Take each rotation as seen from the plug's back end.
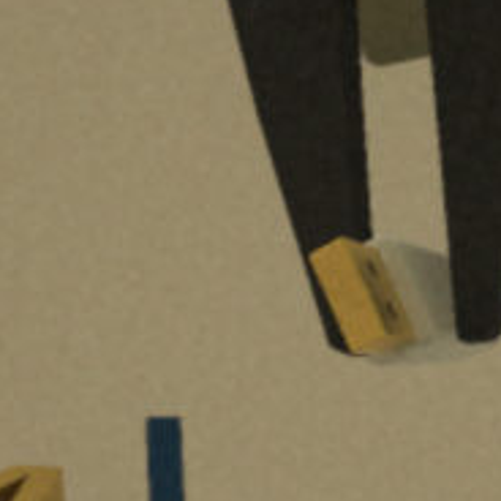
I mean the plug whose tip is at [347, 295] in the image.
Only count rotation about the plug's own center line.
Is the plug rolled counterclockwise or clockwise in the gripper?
clockwise

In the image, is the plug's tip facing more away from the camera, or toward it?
toward

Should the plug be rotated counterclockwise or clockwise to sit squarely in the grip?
counterclockwise
